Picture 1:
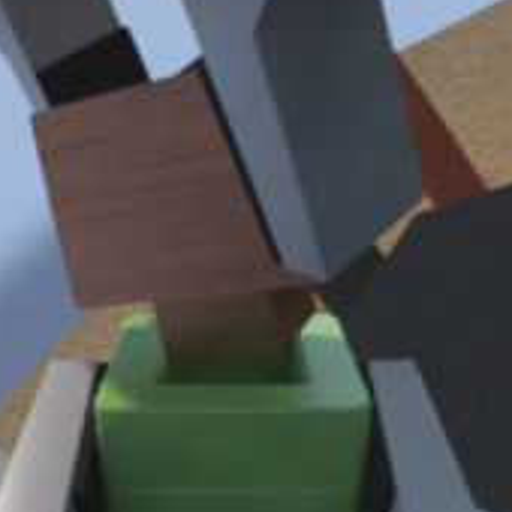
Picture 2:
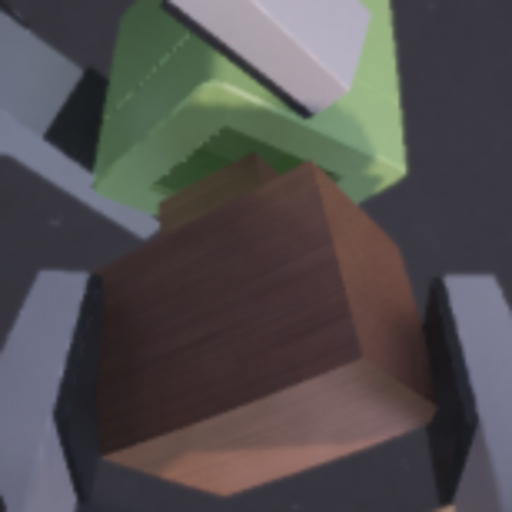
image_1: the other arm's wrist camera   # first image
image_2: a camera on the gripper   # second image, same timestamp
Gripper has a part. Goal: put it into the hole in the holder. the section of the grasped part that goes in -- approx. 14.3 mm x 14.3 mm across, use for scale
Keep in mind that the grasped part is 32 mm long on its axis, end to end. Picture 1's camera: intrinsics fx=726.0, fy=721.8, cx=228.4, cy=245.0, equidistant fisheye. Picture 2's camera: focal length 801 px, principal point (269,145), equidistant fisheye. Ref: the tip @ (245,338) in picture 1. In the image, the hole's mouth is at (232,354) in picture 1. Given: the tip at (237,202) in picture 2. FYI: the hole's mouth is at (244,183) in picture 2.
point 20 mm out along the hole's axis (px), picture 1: (232,192)
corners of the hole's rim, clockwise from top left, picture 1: (170,330), (293,330), (306,382), (159,382)
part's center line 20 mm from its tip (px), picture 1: (209,177)
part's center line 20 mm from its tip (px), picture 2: (263,343)
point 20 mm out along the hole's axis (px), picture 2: (237,334)
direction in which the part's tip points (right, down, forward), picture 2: [-0.16, -0.74, 0.65]
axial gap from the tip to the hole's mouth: 0.0020 m
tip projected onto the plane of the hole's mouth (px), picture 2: (238,188)
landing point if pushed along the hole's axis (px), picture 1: (245,353)
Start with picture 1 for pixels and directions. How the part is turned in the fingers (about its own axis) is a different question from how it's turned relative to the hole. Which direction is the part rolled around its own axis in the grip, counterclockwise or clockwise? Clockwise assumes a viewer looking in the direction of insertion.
counterclockwise
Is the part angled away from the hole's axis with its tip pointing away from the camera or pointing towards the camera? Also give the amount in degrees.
4.0° towards
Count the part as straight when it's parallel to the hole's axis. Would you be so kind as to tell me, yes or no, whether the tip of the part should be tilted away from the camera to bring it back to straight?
Yes
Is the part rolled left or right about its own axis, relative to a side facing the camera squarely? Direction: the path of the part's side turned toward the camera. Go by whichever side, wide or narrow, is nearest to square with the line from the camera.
left
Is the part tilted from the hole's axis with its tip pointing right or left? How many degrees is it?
12.2° right
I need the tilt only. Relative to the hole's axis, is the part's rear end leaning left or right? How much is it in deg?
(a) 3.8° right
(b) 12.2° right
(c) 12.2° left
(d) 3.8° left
c
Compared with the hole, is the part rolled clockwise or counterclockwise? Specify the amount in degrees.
22.1° clockwise
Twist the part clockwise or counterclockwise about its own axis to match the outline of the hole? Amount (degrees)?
22.1° counterclockwise
